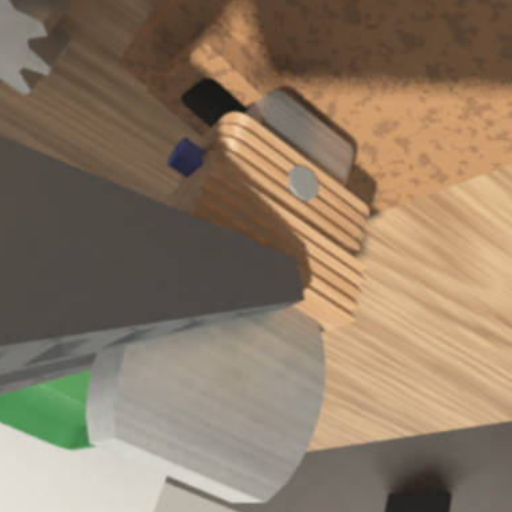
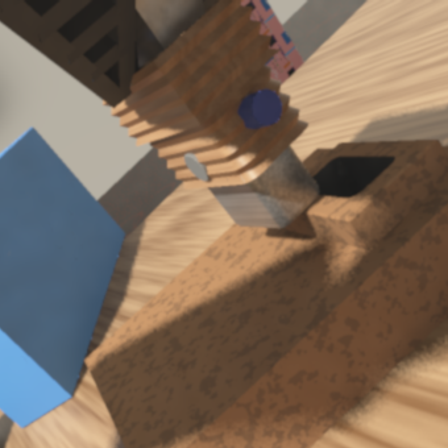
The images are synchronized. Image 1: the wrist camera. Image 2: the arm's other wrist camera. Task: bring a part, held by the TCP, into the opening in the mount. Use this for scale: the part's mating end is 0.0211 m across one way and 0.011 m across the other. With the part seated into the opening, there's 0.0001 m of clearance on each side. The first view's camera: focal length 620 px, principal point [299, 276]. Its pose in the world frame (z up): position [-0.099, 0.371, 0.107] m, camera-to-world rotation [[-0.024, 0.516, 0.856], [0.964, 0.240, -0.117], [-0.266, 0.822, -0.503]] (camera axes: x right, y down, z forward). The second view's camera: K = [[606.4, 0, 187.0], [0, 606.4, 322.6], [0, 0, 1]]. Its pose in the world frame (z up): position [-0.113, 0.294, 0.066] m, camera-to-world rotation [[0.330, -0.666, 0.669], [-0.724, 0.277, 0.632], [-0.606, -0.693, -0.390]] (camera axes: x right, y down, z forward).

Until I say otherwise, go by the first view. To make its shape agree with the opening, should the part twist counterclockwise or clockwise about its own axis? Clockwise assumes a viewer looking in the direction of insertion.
Clockwise
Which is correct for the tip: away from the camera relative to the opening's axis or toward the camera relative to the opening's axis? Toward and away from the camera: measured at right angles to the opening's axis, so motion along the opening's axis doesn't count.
Toward
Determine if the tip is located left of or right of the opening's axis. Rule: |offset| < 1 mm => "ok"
Right
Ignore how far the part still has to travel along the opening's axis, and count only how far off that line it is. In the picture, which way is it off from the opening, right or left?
right
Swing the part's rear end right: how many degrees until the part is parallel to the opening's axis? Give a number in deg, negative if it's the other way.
-0.7
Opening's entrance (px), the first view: [233, 122]
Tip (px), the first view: [301, 131]
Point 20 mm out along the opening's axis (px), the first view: [198, 199]
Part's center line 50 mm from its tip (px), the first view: [218, 364]
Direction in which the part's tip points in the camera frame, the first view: [0.25, -0.83, 0.50]
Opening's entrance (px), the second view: [343, 175]
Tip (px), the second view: [277, 209]
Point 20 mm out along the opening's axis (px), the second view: [285, 85]
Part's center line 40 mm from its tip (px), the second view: [148, 34]
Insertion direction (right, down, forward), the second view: [0.61, 0.69, 0.39]
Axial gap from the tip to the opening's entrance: 0.7 mm
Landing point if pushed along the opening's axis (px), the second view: [278, 212]
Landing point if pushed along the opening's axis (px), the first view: [302, 129]
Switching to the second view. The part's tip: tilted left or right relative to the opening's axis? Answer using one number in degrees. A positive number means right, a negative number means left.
0.7
